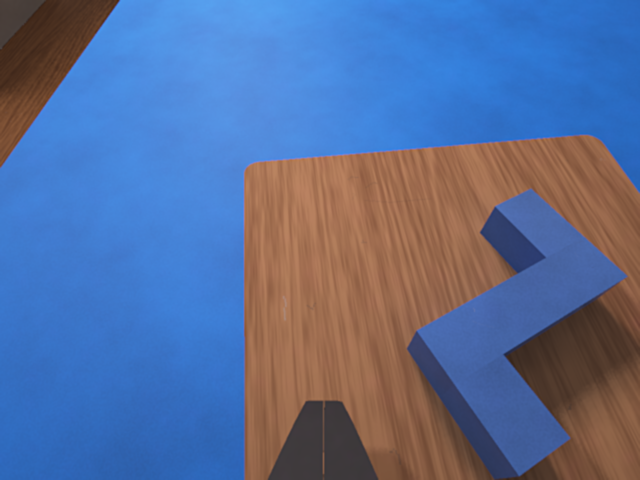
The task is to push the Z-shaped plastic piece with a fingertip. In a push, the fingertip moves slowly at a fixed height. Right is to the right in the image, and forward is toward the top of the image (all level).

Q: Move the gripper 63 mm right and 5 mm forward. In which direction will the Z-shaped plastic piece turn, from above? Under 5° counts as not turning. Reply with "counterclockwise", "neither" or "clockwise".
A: counterclockwise
